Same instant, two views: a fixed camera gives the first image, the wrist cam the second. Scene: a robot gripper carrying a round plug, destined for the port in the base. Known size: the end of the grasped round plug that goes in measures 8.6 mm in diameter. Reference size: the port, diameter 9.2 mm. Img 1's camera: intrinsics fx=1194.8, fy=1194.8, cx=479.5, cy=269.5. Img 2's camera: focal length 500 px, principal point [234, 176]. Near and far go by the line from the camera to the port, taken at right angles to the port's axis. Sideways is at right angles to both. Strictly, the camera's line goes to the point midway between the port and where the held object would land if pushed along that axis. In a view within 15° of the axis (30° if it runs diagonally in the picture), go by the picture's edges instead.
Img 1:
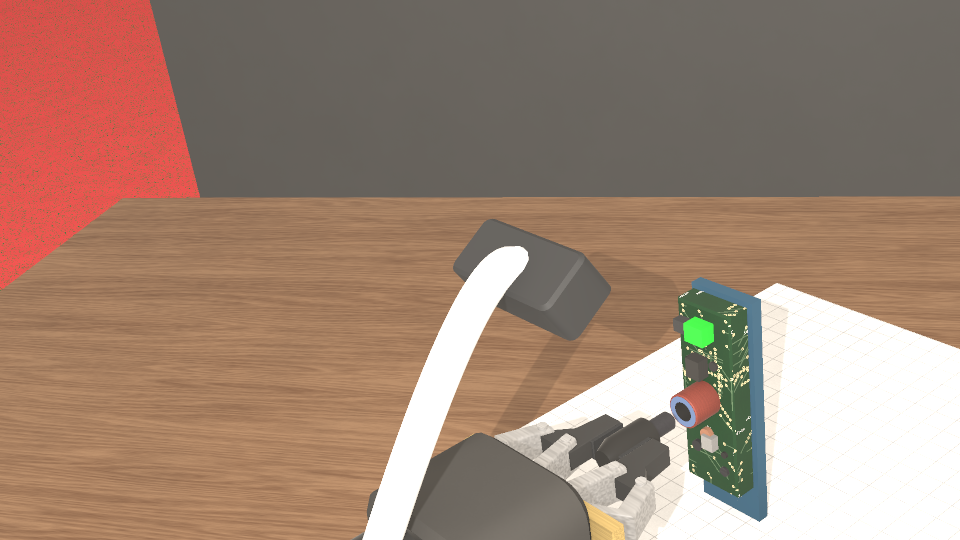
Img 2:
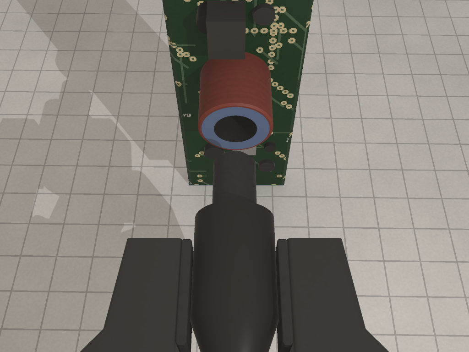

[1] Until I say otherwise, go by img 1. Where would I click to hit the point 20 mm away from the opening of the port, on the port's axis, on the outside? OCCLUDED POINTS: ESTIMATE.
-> [650, 432]
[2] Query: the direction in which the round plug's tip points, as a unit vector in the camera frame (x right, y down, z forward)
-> [0.77, -0.37, 0.51]
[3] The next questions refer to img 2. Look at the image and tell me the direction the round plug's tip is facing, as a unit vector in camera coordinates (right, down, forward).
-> [0.00, -0.84, 0.54]
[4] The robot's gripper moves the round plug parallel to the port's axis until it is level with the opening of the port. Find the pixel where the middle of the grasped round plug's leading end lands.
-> [234, 128]
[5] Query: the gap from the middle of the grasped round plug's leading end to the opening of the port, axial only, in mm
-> 8 mm
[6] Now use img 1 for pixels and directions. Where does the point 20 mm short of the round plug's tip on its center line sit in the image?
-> [637, 439]
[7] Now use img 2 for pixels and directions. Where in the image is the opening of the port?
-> [235, 129]
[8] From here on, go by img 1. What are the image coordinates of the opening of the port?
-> [683, 411]
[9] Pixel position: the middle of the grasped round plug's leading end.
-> [670, 419]
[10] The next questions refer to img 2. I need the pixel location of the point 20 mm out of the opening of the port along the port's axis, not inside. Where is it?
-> [235, 212]
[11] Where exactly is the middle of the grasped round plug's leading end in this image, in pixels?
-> [234, 159]
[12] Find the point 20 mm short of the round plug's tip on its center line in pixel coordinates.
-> [234, 249]
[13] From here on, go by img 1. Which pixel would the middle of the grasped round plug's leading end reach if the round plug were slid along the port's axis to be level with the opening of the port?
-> [682, 411]
